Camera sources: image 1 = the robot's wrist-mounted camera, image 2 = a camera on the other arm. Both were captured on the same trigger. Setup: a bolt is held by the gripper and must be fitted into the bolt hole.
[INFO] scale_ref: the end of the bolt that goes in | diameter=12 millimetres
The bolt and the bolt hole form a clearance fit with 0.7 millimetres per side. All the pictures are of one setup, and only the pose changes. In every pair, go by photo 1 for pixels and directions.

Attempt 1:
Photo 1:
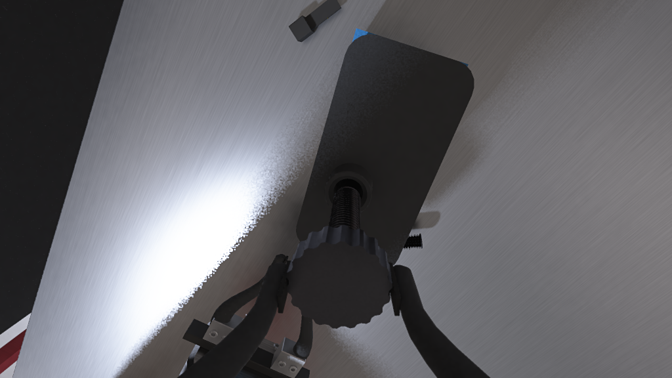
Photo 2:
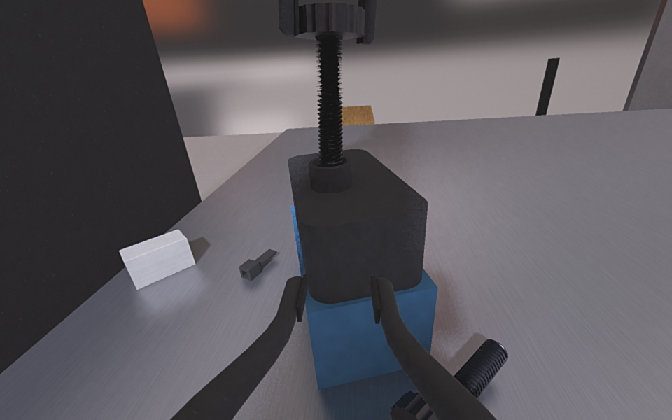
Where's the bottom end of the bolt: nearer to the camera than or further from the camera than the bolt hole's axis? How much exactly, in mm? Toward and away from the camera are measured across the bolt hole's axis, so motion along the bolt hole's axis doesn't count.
1.7 mm further
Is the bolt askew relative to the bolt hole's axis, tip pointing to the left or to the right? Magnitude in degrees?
4° left

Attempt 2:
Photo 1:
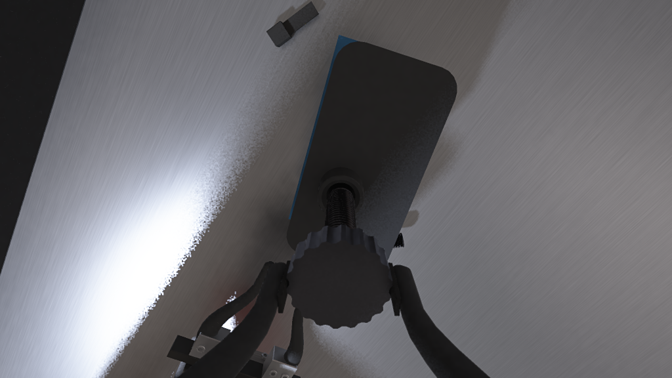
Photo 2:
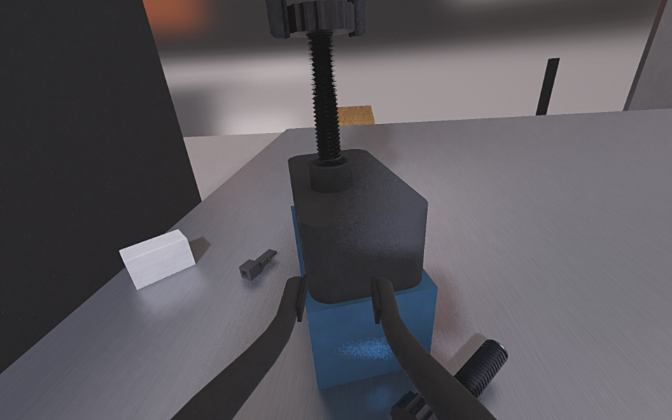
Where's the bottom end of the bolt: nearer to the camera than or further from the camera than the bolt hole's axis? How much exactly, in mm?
0.0 mm
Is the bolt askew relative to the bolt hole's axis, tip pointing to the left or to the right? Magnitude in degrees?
0°

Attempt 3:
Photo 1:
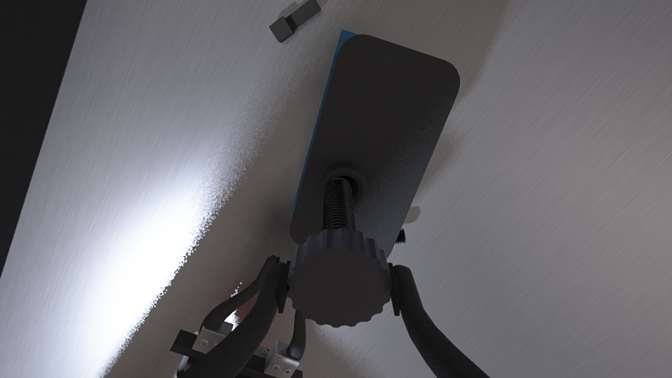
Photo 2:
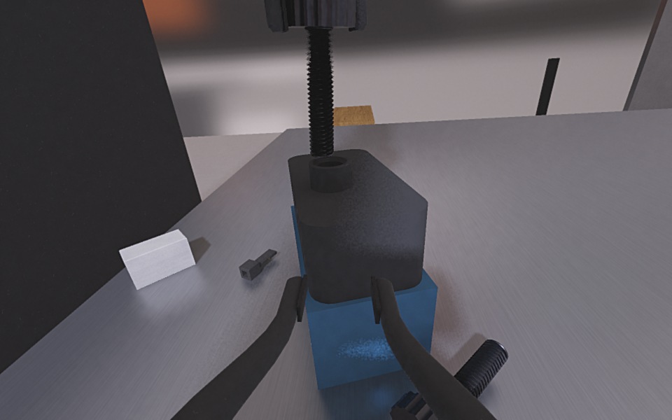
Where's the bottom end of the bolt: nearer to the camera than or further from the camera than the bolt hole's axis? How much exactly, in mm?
2.2 mm nearer
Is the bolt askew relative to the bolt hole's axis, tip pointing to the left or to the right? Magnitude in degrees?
1° left
